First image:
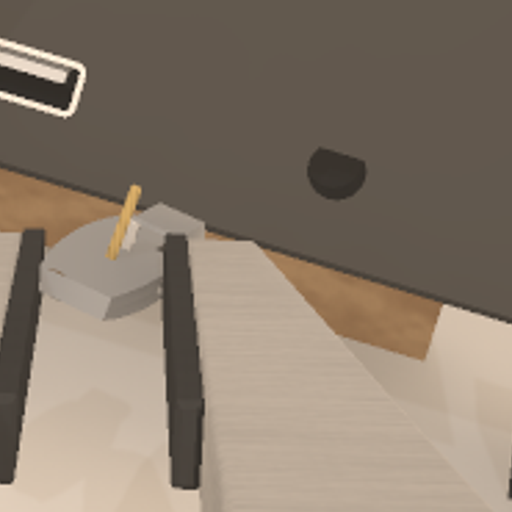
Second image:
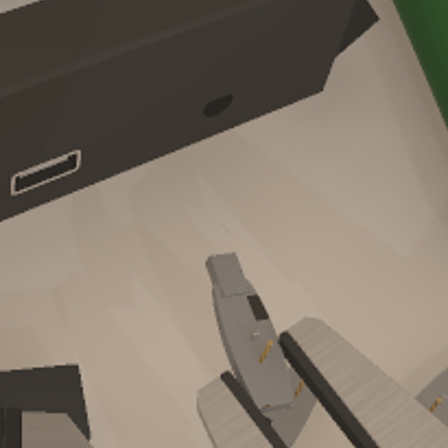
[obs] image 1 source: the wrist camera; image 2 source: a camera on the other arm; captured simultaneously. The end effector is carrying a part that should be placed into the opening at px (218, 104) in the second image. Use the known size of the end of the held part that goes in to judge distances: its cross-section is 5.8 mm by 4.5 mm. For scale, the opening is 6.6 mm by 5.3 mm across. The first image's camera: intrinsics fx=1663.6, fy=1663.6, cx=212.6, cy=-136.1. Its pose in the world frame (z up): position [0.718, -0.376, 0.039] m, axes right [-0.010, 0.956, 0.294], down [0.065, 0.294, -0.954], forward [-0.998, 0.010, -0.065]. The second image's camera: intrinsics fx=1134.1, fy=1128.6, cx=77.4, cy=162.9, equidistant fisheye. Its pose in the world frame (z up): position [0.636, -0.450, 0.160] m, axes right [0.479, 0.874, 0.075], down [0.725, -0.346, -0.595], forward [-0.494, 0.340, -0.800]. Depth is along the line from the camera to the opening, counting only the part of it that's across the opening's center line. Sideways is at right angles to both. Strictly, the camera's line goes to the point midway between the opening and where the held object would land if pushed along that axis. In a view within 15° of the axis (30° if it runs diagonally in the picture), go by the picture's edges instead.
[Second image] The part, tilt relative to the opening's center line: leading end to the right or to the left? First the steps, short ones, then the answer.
Leading end at [220, 259]
20 mm back along its center line: [256, 356]
If it were straight, that would be at [283, 348]
The difference has a component of 25.8 px to the left
At about 5.96 px/mm, that's 25.8 / 5.96 = 4.3 mm
Its rear end leans asin(4.3 / 20) = 12° that way, so its leading end points to the right
Answer: Right

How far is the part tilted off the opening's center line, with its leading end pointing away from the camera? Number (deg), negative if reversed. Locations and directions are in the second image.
9

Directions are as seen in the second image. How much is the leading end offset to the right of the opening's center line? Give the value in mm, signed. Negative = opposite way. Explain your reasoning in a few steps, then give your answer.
Leading end at [220, 259], opening at [218, 104]
Gap along the axis ≈ 27.6 mm
Pushed straight in, it lands at [140, 146]
Its miss has a component of 86.6 px to the left
Scale that way ≈ 5.32 px/mm
Offset = 86.6 / 5.32 = 16.3 mm
Answer: -16.3
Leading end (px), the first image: [176, 228]
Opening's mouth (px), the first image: [336, 171]
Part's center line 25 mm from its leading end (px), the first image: [91, 280]
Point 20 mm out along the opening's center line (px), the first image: [349, 221]
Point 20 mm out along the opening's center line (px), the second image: [277, 182]
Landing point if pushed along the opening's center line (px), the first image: [184, 157]

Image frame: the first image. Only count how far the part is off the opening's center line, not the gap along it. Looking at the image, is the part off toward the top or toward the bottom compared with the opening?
It's off toward the top of the image.

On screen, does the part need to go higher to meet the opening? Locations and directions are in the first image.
No

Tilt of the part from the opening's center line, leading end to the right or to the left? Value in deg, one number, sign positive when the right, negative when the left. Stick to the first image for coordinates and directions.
14
